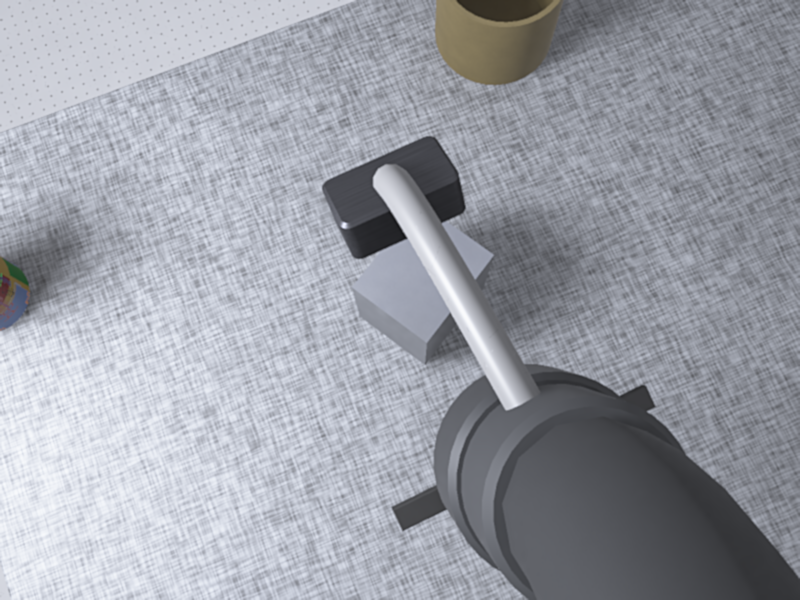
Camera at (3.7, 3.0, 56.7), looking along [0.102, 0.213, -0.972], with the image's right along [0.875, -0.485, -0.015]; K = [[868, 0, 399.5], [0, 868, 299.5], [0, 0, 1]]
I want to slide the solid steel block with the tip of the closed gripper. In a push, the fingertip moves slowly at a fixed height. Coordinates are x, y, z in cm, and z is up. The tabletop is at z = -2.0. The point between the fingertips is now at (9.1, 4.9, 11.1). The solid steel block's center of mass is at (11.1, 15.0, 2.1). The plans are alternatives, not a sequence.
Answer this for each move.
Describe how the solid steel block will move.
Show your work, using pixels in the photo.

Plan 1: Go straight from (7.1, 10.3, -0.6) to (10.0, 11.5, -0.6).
Center of mass: (422, 287)
Path: (403, 387) to (432, 349)
Looking along the push, its line passes 2.7 cm right of the center of mass.
Pushing on the right turns it counterclockwise.
Answer: It slides, and turns counterclockwise by about 15° (seen from above).

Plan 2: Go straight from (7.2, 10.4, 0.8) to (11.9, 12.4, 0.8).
Center of mass: (422, 287)
Path: (404, 381) to (451, 319)
Looking along the push, its line passes 2.7 cm right of the center of mass.
Pushing on the right turns it counterclockwise.
Answer: It slides, and turns counterclockwise by about 35° (seen from above).
